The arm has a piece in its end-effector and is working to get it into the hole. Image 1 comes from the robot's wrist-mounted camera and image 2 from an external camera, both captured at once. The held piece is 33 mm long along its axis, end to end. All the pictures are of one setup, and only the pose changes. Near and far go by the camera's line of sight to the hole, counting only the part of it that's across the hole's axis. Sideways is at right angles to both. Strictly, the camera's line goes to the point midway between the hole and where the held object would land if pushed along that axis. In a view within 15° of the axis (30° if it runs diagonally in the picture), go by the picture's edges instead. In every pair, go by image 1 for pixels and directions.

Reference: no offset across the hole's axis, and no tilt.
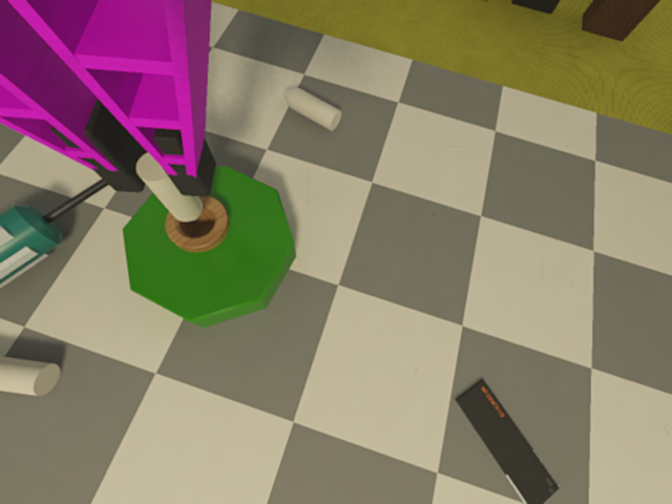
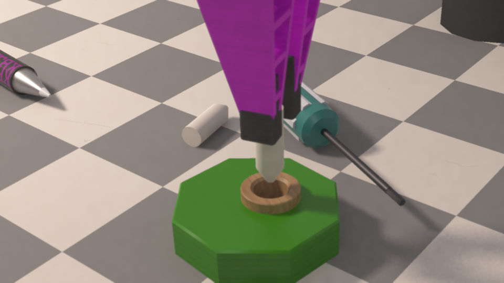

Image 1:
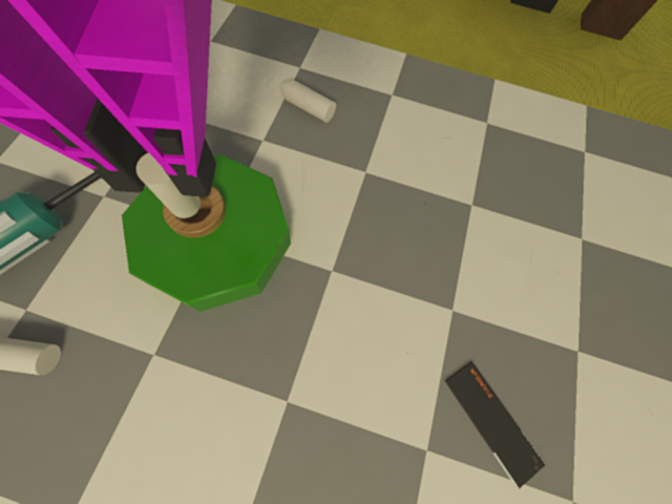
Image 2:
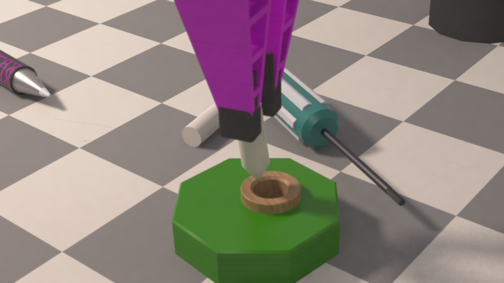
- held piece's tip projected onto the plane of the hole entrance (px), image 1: (194, 216)
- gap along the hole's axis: 5 mm
